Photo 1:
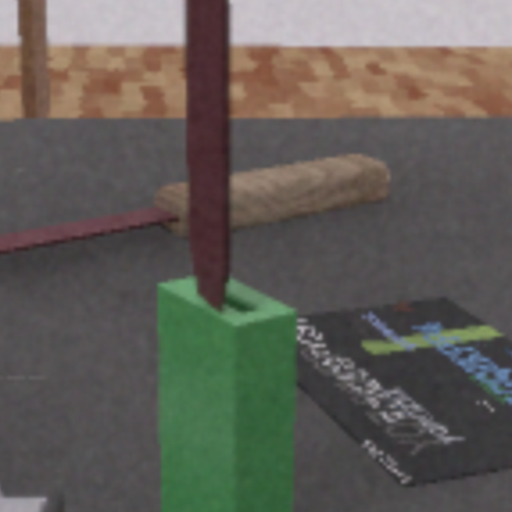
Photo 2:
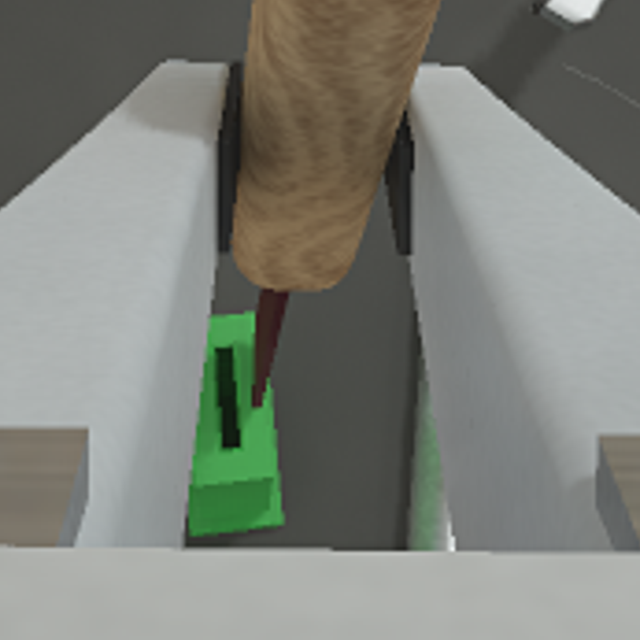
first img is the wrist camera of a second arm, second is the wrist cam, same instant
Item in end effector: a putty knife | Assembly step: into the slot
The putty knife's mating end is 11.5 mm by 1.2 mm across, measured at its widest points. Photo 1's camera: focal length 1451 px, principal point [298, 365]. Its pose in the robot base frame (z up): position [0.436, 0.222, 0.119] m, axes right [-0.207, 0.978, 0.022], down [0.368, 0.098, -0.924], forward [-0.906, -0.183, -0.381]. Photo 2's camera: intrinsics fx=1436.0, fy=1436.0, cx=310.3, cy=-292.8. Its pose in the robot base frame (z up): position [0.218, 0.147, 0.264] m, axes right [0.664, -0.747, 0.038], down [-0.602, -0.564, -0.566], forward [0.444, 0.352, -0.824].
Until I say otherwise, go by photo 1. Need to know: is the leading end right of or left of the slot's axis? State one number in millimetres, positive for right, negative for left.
-2
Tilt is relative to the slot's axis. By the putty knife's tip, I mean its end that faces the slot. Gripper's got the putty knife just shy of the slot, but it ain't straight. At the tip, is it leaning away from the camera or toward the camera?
Away
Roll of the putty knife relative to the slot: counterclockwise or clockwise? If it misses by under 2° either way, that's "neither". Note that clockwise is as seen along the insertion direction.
Clockwise
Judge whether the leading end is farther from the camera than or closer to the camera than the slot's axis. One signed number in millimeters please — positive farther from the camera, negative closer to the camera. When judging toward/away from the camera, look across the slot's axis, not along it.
-4
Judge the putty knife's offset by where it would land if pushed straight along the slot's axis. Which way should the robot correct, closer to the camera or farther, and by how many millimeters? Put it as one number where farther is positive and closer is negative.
+4 mm
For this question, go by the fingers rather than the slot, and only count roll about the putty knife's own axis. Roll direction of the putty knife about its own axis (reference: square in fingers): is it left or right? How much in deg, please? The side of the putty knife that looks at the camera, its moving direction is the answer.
0.1° right
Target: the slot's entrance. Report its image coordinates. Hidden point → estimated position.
[225, 297]
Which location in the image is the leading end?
[210, 303]
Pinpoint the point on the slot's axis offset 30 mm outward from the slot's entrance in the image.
[226, 94]
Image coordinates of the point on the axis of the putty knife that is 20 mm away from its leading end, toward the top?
[208, 172]
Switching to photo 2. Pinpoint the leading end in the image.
[254, 378]
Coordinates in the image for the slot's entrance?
[227, 396]
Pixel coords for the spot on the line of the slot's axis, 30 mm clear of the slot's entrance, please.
[225, 353]
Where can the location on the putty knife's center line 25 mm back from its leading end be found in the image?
[266, 325]
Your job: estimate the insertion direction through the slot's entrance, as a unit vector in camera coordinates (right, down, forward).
[-0.04, 0.57, 0.82]
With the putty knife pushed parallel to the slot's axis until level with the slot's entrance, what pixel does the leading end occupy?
[254, 379]
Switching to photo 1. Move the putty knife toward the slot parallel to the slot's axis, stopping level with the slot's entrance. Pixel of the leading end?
[210, 305]
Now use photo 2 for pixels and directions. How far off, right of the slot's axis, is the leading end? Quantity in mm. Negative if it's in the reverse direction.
+4
